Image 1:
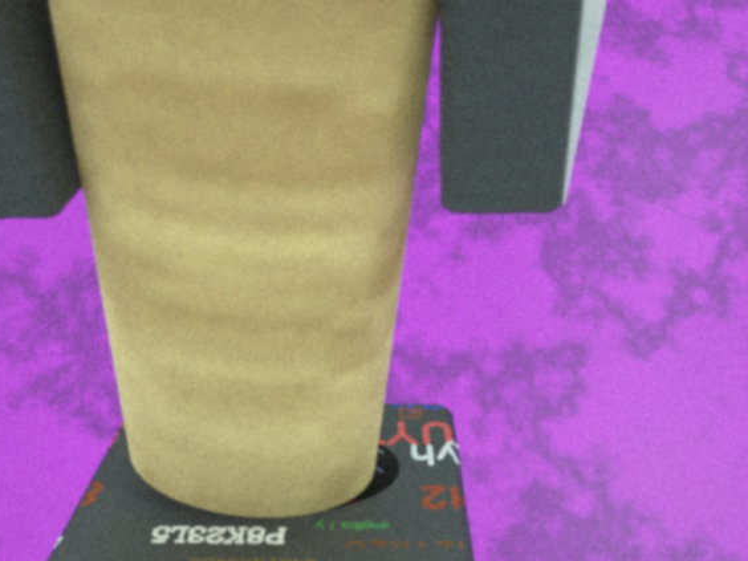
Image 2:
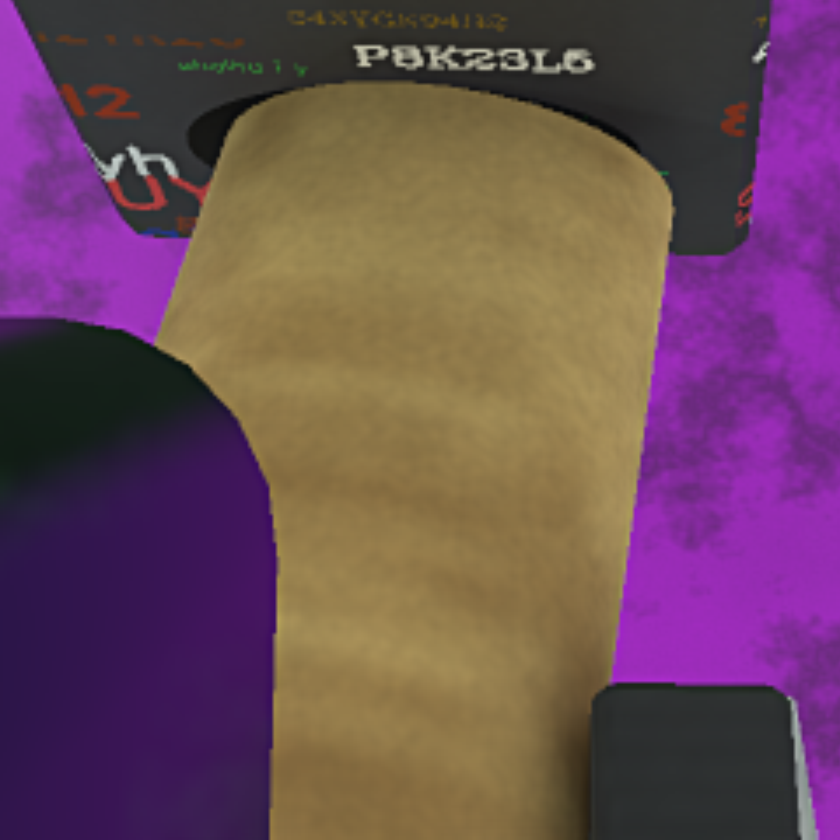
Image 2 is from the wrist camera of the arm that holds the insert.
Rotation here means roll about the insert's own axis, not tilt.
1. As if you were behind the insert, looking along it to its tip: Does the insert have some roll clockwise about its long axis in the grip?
yes
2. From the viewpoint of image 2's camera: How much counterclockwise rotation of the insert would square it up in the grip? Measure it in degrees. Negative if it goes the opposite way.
+1.5
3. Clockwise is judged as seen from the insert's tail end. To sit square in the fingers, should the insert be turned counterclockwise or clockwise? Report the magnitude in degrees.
counterclockwise, 1.5°
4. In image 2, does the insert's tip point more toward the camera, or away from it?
away
